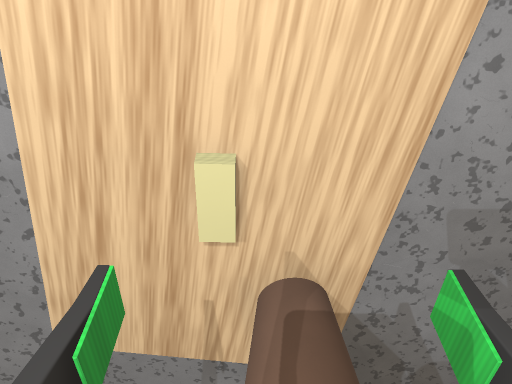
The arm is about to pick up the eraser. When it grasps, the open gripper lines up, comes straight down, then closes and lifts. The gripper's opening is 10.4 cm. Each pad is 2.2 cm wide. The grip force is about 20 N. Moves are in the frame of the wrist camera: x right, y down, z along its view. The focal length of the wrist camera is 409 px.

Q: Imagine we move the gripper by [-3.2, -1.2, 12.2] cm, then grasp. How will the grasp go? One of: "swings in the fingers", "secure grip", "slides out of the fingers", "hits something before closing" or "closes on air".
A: closes on air

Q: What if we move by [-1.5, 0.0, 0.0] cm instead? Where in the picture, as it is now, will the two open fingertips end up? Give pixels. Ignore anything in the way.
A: [73, 290] and [391, 293]

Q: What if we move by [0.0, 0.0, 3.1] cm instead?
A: [145, 271] and [404, 274]
